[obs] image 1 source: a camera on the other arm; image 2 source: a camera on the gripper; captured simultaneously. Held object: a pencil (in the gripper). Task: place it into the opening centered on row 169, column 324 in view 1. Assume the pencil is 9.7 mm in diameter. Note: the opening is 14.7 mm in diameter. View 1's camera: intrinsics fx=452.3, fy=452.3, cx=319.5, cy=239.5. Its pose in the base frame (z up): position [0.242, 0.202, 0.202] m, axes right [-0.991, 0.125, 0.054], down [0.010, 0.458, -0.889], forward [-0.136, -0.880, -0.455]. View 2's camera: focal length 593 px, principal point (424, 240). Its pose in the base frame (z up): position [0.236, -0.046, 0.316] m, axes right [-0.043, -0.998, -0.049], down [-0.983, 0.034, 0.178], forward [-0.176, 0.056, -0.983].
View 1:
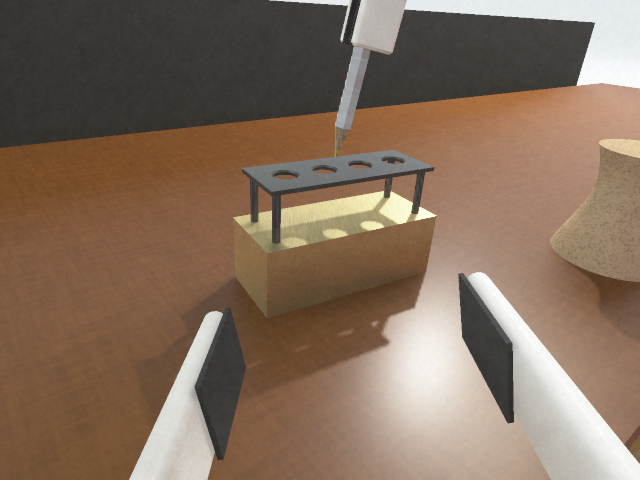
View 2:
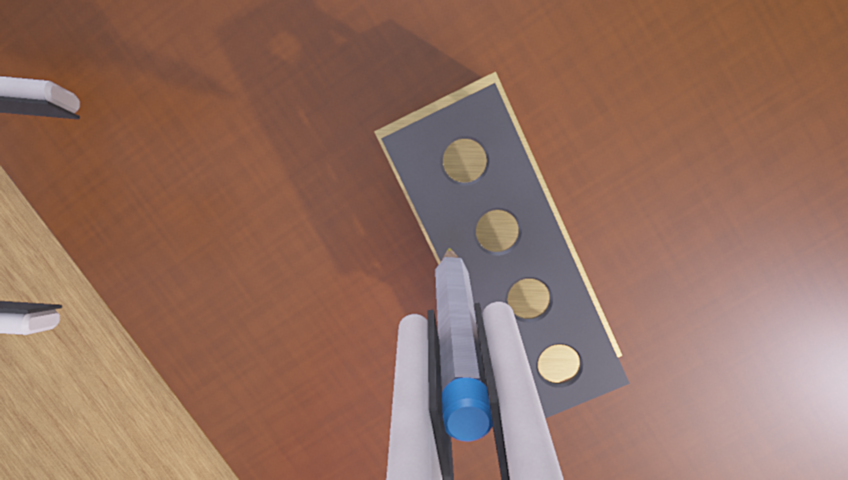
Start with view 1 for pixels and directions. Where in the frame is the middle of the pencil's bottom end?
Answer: (335, 156)

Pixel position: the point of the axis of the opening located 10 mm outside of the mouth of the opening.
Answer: (325, 153)

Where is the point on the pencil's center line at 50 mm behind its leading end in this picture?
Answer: (358, 64)

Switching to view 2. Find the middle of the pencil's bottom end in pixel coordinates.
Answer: (449, 249)

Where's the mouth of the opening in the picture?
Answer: (497, 231)

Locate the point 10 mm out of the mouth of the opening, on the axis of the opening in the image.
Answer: (499, 236)

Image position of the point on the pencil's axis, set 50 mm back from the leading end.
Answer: (457, 324)

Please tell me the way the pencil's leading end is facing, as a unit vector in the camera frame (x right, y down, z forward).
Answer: [0.00, -0.35, 0.94]

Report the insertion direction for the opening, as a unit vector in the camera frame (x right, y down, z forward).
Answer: [0.05, -0.18, 0.98]

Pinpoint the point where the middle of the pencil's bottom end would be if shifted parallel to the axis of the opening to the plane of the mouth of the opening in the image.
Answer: (449, 242)

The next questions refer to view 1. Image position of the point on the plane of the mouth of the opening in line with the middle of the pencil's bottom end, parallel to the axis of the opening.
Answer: (333, 178)

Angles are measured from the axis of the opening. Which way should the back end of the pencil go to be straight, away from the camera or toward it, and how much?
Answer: Toward the camera, 4 degrees.

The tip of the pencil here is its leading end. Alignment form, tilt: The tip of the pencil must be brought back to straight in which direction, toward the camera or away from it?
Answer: The tip must be brought back 4° away from the camera.

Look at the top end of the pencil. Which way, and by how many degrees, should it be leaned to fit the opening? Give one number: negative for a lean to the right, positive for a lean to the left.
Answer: +10°

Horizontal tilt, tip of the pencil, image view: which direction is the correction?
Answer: Right

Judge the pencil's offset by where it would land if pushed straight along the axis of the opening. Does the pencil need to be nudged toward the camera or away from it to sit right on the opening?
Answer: Away from it

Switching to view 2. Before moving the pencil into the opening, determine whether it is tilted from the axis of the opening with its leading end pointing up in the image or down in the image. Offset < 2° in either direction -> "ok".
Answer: Up

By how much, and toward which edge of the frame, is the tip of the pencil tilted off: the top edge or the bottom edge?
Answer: 10° toward the top edge

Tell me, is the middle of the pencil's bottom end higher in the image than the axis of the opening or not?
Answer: No

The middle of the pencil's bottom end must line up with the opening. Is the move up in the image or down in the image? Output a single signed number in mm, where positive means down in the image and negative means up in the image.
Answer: -3.9
